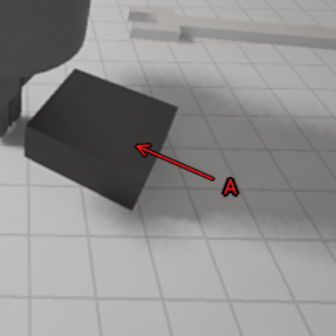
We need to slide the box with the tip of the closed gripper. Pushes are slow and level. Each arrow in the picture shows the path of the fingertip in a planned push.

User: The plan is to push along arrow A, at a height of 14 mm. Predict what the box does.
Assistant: It slides along with almost no turn.
